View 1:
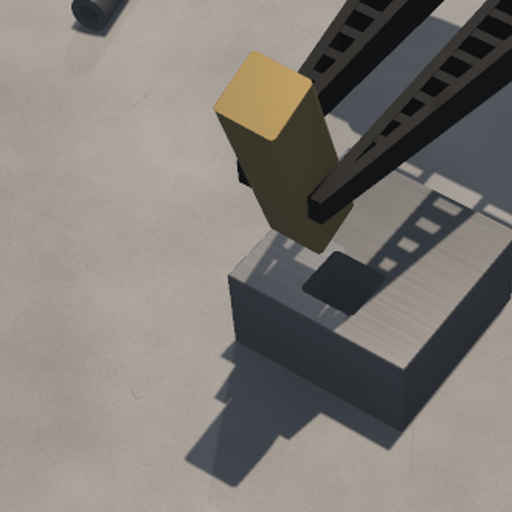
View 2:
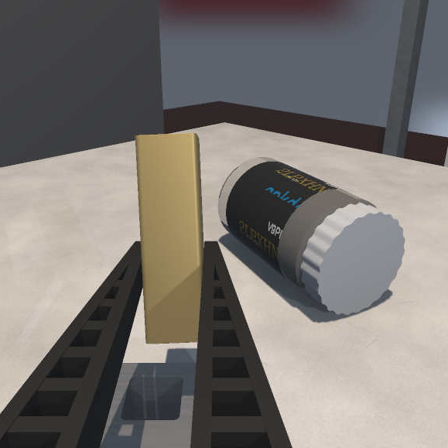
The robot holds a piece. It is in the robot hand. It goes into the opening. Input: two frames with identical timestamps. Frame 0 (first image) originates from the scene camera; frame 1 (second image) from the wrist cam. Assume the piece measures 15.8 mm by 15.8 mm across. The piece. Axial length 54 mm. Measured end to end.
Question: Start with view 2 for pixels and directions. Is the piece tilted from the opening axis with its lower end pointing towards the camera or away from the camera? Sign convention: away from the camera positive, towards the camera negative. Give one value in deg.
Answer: -19

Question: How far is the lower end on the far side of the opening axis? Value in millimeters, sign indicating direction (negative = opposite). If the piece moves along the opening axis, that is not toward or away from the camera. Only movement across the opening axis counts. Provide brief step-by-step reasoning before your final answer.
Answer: View 2: lower end at (178, 333), opening at (153, 397)
View 1: lower end at (311, 214), opening at (343, 282)
Let g be the gap along the axis, d the offset away from view 2's camera, and s the offset to the right in view 2
s ≈ 8.0 mm
In view 2 it looks 15.5 mm out along the axis: 0.71 g + 0.7 d - 0.03 s = 15.5
In view 1 it looks 16.3 mm out along the axis: 0.66 g - 0.67 d + 0.34 s = 16.3
Solving: g = 21.4 mm, d = 0.8 mm
Final answer: 0.8

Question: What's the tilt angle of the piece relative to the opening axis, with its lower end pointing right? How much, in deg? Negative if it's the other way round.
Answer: 0

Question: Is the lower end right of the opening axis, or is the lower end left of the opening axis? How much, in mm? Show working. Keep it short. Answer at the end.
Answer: Lower end at (178, 333), opening at (153, 397)
Gap along the axis ≈ 21.3 mm
Pushed straight in, it lands at (180, 392)
Its miss has a component of 27.4 px right
Scale that way ≈ 3.44 px/mm
Offset = 27.4 / 3.44 = 8.0 mm
Final answer: Right, 8.0 mm
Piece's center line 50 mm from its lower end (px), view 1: (266, 105)
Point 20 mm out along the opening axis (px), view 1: (342, 227)
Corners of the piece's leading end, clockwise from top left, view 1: (302, 174), (355, 203), (320, 256), (267, 226)
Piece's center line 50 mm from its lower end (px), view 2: (169, 152)
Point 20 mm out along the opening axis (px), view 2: (149, 341)
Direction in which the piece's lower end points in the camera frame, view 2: [0.04, 1.00, 0.06]
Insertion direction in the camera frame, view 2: [0.00, 0.92, 0.38]
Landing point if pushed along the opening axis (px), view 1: (314, 274)

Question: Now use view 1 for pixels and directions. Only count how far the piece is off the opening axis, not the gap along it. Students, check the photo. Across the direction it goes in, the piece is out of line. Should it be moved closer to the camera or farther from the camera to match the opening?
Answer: Closer

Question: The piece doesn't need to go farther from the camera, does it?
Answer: No, it doesn't.

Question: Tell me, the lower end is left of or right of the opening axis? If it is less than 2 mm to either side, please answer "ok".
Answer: Left

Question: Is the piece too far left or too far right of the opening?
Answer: left
